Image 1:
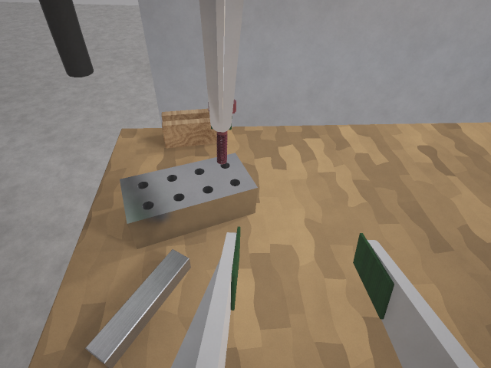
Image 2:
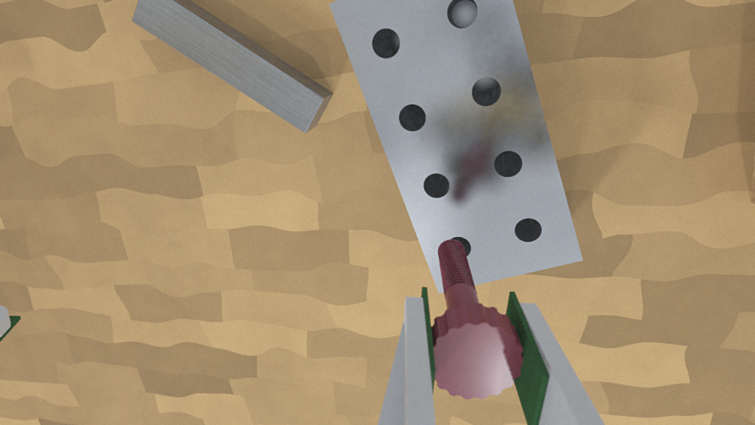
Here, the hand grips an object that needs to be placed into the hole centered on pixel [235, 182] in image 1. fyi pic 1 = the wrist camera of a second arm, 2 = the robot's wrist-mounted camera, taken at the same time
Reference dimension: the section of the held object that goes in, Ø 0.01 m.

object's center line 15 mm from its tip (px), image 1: (222,148)
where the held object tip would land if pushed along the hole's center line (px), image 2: (454,219)
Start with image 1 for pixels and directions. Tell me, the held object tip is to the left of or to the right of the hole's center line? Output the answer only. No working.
left
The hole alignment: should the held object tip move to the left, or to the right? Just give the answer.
right
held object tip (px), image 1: (221,161)
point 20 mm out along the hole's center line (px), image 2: (456,270)
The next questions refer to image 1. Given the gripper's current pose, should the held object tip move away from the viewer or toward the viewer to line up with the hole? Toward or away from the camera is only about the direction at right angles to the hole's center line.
away
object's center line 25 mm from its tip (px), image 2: (459,287)
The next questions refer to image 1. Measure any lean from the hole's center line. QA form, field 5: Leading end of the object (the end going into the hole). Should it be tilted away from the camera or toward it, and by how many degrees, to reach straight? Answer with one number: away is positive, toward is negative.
9°
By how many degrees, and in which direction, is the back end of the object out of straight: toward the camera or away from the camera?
9°, away from the camera
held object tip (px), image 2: (450,250)
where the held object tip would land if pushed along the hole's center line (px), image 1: (222,184)
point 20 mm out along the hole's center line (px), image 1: (235,168)
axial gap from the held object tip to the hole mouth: 30.0 mm
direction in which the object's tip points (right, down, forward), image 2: [0.04, -0.39, 0.92]
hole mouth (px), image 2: (458,248)
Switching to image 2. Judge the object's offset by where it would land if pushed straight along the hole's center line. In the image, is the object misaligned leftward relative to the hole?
Yes
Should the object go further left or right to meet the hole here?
right
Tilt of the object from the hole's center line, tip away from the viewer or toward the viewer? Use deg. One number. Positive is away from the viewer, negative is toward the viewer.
-1
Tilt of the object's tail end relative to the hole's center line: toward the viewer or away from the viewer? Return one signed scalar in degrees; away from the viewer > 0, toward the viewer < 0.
1
